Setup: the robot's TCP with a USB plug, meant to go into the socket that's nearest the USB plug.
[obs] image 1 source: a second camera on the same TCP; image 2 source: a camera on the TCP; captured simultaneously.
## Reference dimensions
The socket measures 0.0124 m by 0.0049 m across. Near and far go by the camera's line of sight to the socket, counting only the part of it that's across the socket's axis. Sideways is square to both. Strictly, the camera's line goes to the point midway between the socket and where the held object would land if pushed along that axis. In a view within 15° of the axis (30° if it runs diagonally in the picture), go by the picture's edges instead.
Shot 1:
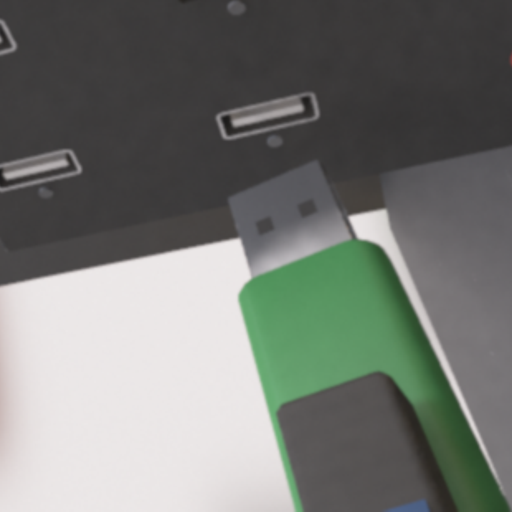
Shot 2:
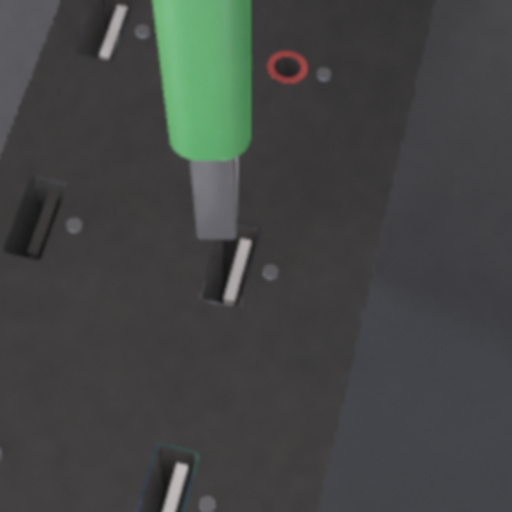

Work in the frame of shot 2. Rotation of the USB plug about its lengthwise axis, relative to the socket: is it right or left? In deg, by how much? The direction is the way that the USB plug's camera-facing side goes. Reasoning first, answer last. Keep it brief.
Across its leading end, its midline runs from (198, 199) to (237, 199)
Matched to the socket, that would run from (199, 196) to (236, 202)
So it's rolled about 13° right
=> Right, 13°

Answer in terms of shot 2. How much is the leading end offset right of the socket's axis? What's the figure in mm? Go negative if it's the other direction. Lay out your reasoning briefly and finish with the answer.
Leading end at (218, 199), socket at (231, 263)
Gap along the axis ≈ 11.9 mm
Pushed straight in, it lands at (217, 269)
Its miss has a component of 13.4 px left
Scale that way ≈ 7.67 px/mm
Offset = 13.4 / 7.67 = 1.7 mm
=> -1.7

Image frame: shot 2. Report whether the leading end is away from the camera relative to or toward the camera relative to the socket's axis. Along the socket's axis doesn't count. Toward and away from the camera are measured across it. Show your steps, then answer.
Shot 2: leading end at (218, 199), socket at (231, 263)
Shot 1: leading end at (279, 188), socket at (267, 116)
Let g be the gap along the axis, d the offset away from shot 2's camera, and s the offset to the right in shot 2
s ≈ -1.7 mm
In shot 2 it looks 6.7 mm out along the axis: 0.63 g + 0.78 d + 0.01 s = 6.7
In shot 1 it looks 8.4 mm out along the axis: 0.78 g - 0.13 d + 0.61 s = 8.4
Solving: g = 11.9 mm, d = -1.0 mm
=> Toward

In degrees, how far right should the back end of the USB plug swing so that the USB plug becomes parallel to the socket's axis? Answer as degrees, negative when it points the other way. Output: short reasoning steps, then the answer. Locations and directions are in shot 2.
Leading end at (218, 199)
20 mm back along its center line: (206, 23)
If it were straight, that would be at (218, 33)
The difference has a component of 12.5 px left
At about 10.8 px/mm, that's 12.5 / 10.8 = 1.2 mm
Its back end leans asin(1.2 / 20) = 3° that way, so its leading end points right
=> 3

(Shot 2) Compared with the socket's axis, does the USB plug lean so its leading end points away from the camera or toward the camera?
Toward

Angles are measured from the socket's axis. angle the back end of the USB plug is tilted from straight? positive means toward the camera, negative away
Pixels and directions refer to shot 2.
-4°

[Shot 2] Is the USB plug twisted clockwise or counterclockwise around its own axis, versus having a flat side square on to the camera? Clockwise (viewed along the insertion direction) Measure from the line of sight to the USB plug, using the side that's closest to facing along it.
Clockwise

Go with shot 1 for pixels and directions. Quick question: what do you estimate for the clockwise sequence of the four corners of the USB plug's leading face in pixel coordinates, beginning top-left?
(226, 196), (317, 157), (332, 179), (242, 216)

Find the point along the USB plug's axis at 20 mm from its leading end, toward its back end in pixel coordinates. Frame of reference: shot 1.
(339, 350)

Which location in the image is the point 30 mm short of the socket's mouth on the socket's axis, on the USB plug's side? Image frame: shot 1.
(340, 344)

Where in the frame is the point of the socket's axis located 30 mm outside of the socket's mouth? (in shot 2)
(237, 46)

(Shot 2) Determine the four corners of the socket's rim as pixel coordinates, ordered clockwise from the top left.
(224, 220), (260, 229), (238, 307), (201, 298)

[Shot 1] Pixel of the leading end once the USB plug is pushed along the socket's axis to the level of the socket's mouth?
(255, 111)

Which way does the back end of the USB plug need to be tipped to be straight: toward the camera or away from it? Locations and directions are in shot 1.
The back end needs to be tipped away from the camera.

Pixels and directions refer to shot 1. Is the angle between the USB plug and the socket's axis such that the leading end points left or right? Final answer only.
Left

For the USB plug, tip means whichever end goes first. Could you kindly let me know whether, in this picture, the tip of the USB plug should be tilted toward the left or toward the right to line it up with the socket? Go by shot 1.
The tip should be tilted toward the right.
